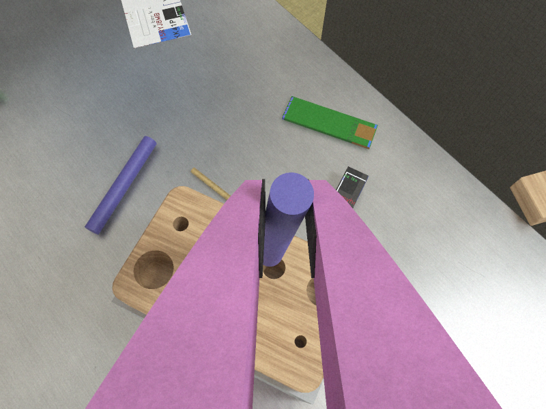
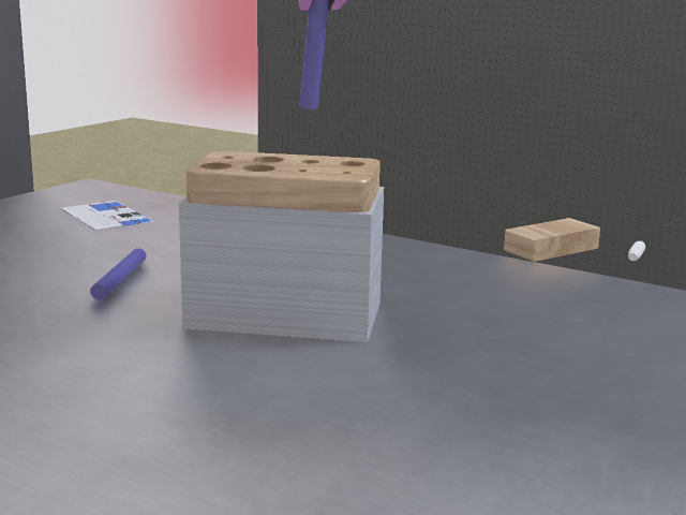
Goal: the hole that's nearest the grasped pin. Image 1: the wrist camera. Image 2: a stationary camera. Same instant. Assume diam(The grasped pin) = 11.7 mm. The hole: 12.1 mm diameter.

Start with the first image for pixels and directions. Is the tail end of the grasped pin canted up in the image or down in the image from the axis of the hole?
Down
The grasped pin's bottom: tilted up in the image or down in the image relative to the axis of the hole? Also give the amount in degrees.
6 deg up
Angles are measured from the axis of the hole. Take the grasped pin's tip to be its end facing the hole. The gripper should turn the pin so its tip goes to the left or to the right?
So the tip goes to the right.
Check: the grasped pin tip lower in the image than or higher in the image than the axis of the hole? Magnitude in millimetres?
2.9 mm lower
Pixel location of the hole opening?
(273, 267)
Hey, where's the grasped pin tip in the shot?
(269, 253)
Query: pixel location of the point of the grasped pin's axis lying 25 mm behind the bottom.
(274, 241)
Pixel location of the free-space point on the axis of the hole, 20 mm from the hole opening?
(274, 257)
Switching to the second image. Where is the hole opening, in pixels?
(310, 161)
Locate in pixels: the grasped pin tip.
(308, 106)
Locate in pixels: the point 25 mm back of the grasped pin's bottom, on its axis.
(312, 67)
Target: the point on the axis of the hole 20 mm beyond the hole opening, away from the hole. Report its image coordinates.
(310, 131)
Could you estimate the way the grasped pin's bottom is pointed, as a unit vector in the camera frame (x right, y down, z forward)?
[-0.11, 0.92, 0.37]
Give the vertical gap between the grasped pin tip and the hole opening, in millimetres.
36.1
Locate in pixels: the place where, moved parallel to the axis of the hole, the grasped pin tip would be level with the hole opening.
(308, 162)
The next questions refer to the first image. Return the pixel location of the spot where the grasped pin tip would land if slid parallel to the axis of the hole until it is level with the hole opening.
(269, 273)
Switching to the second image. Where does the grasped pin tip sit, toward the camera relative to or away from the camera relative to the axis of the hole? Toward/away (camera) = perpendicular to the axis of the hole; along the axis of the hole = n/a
Toward
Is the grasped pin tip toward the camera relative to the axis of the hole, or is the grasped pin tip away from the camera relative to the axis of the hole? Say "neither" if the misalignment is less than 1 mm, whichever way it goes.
Toward
